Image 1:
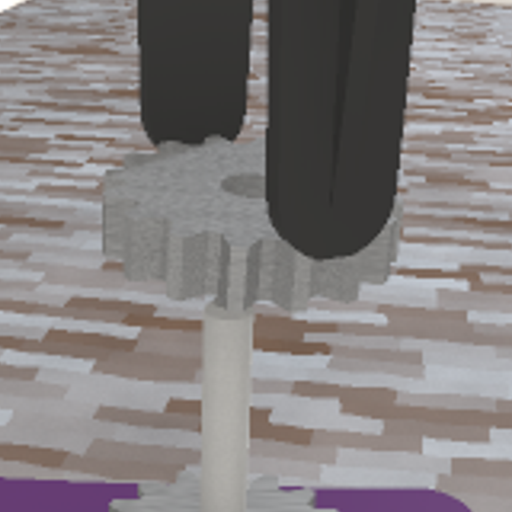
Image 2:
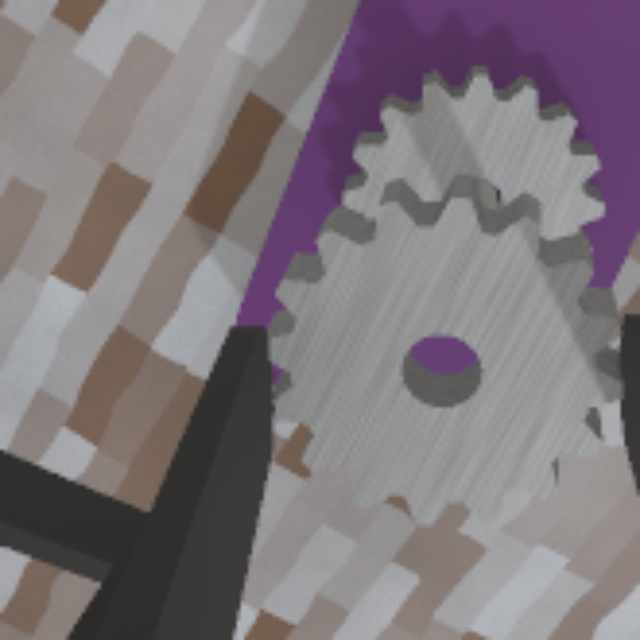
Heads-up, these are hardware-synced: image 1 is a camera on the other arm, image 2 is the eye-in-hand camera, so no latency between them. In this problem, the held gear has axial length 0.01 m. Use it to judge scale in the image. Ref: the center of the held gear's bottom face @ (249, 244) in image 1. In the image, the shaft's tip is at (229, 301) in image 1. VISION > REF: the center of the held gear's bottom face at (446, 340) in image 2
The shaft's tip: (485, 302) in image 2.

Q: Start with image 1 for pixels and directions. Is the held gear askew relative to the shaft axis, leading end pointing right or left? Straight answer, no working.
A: Left
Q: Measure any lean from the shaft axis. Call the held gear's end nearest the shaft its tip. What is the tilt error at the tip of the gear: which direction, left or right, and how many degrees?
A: Left, 2°
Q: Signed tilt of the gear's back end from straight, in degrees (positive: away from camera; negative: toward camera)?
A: -3°
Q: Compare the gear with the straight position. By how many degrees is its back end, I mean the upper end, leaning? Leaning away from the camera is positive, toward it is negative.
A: -3°
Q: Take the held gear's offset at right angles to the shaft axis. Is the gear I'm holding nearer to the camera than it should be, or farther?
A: It's nearer than it should be.
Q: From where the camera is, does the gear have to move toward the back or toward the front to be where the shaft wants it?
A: back
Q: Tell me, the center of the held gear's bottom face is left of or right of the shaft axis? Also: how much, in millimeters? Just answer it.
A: Right, 3.0 mm
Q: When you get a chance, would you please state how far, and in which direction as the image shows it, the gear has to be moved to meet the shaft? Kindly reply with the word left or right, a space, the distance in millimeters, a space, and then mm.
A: left 3.0 mm
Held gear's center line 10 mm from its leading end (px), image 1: (253, 187)
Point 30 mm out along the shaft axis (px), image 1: (234, 132)
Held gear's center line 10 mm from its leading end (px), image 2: (441, 370)
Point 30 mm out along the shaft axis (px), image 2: (495, 389)
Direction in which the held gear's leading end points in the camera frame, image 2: [0.08, -0.30, 0.95]
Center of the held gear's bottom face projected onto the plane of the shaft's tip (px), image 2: (445, 306)
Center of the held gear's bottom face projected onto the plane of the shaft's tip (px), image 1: (246, 314)
